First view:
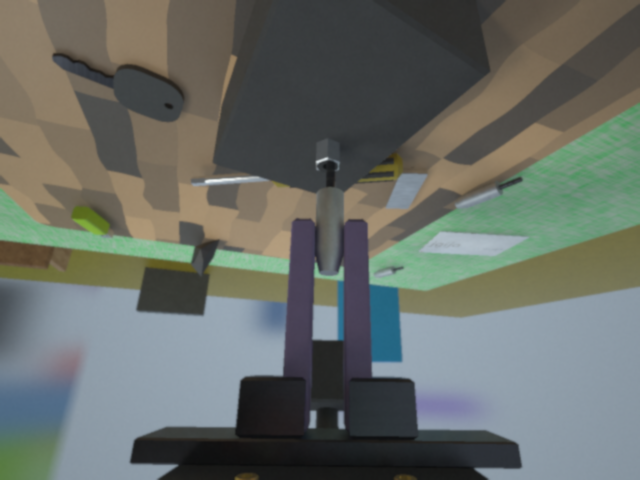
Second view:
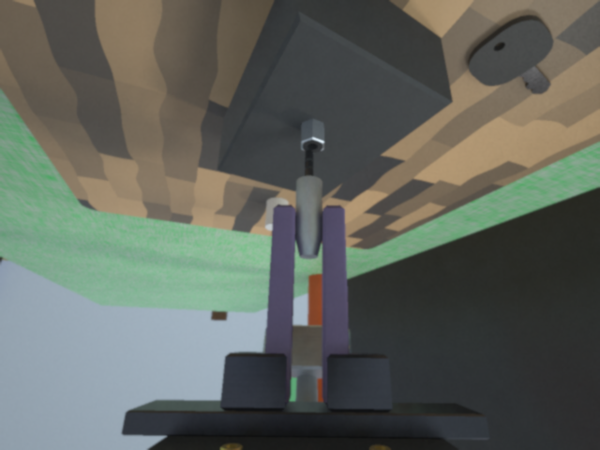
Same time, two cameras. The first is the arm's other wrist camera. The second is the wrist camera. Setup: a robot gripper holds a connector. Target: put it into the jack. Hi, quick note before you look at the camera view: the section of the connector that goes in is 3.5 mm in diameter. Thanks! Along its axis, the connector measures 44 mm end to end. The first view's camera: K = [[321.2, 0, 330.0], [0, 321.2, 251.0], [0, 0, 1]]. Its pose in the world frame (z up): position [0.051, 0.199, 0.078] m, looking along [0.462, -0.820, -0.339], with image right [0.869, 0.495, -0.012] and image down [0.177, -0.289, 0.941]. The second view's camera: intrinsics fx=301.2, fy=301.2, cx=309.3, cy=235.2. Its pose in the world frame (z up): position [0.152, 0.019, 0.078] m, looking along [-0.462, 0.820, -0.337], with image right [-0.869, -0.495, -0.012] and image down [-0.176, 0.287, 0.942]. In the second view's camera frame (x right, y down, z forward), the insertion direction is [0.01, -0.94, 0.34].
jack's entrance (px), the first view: (327, 166)
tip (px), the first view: (331, 162)
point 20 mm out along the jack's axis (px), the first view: (326, 213)
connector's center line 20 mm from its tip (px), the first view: (330, 209)
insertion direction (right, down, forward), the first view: [0.01, -0.94, 0.34]
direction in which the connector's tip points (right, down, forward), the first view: [0.02, -0.94, 0.35]
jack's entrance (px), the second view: (312, 146)
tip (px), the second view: (309, 151)
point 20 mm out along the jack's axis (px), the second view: (312, 192)
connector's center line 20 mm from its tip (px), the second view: (309, 196)
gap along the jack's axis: 0 mm
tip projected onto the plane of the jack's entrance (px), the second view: (309, 151)
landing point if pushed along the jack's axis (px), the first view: (331, 161)

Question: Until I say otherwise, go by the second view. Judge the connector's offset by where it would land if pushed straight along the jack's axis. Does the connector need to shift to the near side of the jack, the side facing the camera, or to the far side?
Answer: near

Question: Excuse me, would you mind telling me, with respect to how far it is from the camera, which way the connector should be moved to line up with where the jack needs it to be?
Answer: Nearer the camera

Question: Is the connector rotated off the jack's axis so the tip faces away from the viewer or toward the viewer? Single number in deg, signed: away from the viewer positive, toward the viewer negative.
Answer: -1
